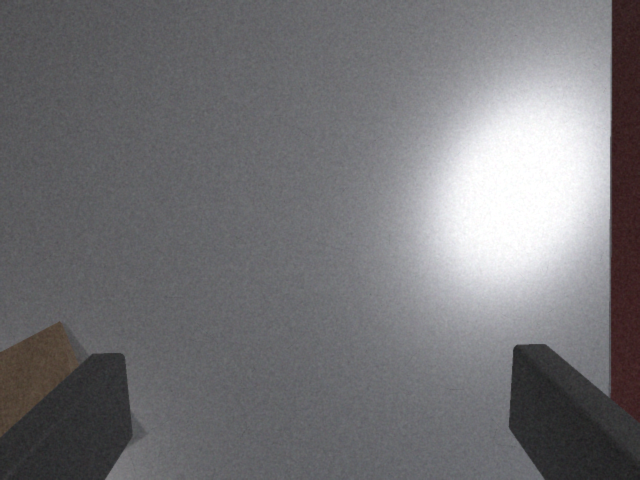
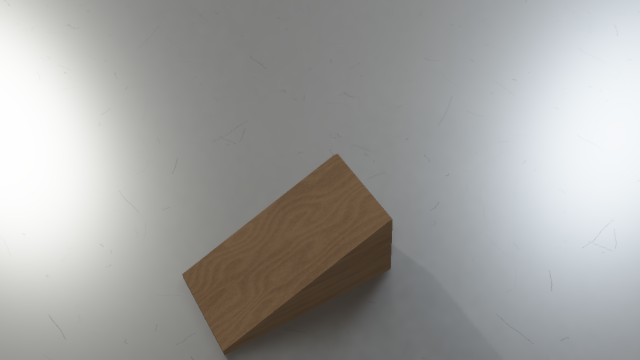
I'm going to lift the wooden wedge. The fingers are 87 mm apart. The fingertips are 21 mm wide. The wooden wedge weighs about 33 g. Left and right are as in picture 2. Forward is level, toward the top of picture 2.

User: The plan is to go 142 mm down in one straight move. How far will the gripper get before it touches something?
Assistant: All the way
